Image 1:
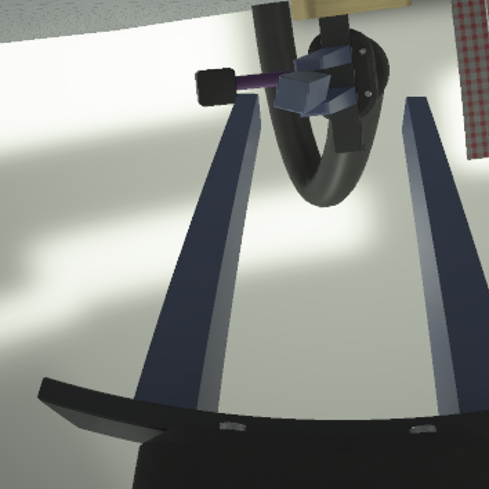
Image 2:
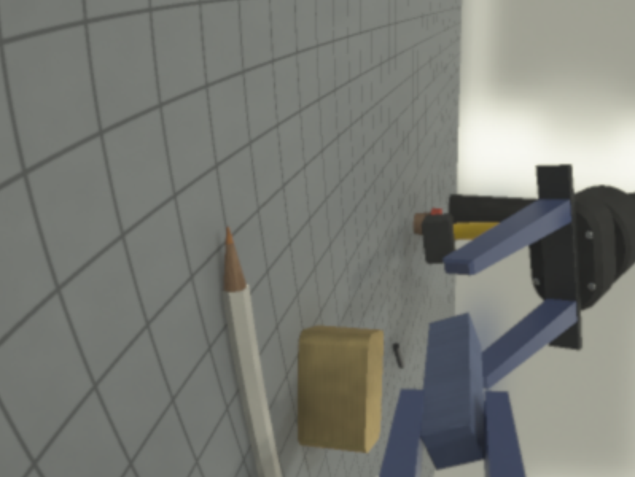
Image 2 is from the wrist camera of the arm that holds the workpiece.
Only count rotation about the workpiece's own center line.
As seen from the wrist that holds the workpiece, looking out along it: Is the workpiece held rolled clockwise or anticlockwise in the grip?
anticlockwise

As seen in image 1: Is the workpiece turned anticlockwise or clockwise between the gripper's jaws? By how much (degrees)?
clockwise, 19.2°

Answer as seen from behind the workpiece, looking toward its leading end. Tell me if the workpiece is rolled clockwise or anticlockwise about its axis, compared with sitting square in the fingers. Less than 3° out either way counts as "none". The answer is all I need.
anticlockwise

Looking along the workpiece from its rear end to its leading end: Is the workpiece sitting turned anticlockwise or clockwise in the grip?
anticlockwise
